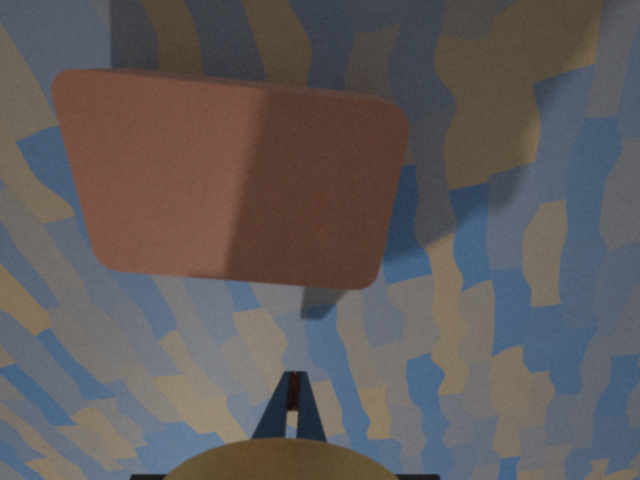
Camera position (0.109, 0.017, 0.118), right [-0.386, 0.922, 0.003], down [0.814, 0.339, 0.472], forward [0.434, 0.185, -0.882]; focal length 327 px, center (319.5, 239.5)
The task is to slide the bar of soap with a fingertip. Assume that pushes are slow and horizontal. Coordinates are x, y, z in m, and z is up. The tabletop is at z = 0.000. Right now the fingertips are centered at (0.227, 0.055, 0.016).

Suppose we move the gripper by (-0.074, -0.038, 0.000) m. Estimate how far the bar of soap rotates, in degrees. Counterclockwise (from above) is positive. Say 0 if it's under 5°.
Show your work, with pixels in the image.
The push goes from (295, 373) to (268, 201).
In the image, it goes mostly up.
The center of mass is at (246, 183).
The push's line passes right of the center of mass.
Pushing up, right of the center of mass, turns it counterclockwise.
Answer: 9

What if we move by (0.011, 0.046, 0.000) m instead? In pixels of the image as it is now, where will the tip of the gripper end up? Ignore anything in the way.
(373, 412)
